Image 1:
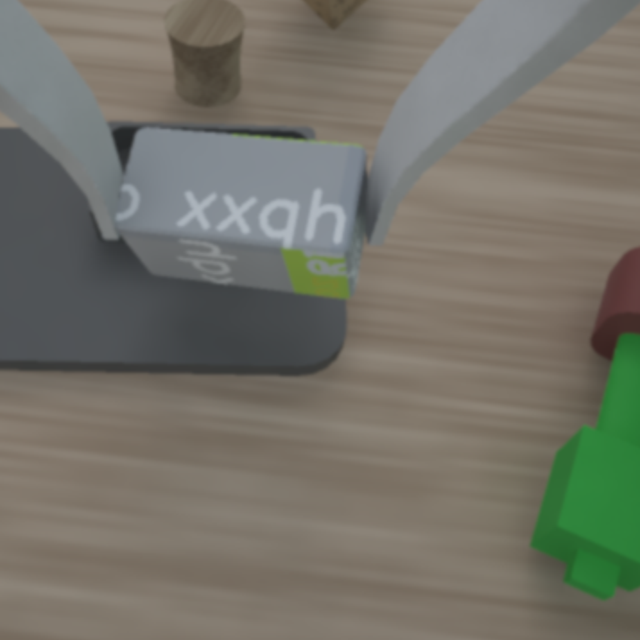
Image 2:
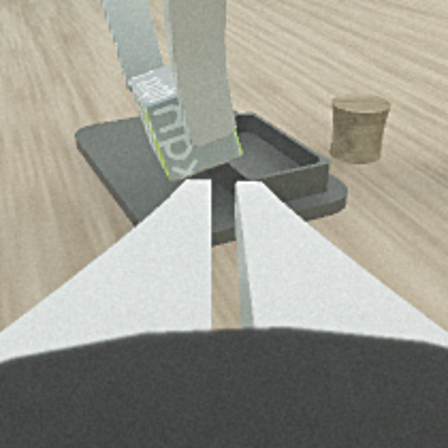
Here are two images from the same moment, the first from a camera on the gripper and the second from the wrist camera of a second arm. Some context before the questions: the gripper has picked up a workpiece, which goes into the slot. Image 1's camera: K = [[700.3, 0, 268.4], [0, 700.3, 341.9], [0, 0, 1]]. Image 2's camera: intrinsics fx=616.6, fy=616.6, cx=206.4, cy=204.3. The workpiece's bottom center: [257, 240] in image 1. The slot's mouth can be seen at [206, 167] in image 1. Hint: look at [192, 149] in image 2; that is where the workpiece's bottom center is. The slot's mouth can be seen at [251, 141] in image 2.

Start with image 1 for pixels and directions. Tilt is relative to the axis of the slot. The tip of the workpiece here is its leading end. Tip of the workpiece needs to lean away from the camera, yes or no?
No
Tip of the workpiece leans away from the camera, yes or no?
Yes
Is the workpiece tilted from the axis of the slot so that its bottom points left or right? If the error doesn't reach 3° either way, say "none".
Right
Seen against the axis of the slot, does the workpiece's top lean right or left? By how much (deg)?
11° left
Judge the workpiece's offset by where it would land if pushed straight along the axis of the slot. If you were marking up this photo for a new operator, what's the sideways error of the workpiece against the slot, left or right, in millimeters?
Right, 12 mm
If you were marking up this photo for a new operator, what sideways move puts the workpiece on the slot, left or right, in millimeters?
Left, 12 mm
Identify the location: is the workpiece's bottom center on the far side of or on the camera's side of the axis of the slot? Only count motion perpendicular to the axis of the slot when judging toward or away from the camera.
Camera's side
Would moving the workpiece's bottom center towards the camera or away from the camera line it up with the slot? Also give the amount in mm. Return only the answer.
31 mm away
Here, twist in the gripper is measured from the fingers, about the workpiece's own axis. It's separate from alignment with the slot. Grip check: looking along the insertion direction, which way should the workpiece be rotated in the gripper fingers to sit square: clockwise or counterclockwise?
Counterclockwise
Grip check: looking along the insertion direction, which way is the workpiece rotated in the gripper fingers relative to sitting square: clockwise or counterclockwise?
Clockwise
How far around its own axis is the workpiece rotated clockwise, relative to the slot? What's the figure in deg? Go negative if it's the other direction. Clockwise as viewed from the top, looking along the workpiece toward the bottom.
12
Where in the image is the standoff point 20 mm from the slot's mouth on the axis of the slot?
[202, 107]
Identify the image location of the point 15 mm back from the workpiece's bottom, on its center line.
[245, 209]
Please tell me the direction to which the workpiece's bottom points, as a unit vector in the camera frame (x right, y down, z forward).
[0.16, 0.30, 0.94]
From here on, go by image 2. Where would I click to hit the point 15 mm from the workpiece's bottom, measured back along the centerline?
[178, 107]
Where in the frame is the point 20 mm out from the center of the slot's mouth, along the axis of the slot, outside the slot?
[252, 90]
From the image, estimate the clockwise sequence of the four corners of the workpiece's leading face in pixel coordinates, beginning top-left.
[151, 142], [207, 122], [241, 156], [173, 182]
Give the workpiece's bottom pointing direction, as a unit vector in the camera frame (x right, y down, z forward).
[0.29, 0.87, 0.40]
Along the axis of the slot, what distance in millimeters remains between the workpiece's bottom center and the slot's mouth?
8 mm
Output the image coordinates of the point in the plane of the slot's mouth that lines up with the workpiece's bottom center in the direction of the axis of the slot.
[192, 171]
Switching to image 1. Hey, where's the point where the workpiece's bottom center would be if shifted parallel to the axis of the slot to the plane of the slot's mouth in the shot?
[257, 262]
